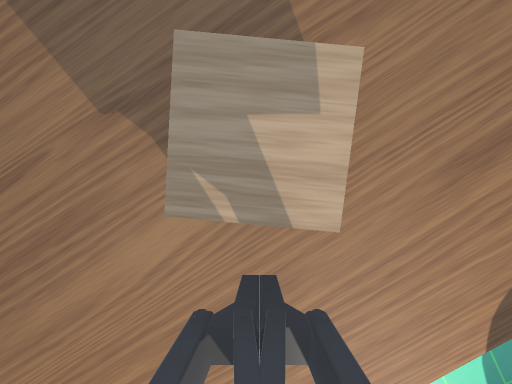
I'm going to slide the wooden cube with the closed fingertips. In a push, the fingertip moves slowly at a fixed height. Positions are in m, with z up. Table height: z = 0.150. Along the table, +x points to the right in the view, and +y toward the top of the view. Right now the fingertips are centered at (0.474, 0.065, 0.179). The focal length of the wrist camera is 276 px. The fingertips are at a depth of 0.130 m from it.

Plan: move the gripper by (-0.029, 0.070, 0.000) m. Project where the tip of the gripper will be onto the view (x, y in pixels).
(194, 138)

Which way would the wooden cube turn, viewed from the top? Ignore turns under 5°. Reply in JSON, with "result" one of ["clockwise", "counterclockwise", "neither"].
{"result": "clockwise"}

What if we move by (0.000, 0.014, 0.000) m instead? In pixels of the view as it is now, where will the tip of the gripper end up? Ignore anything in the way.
(259, 262)

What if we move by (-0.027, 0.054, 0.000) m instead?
(198, 175)

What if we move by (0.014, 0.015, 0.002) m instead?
(290, 261)

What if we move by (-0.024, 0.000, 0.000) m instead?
(207, 289)

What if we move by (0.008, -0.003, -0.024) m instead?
(272, 274)

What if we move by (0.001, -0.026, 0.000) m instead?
(261, 341)
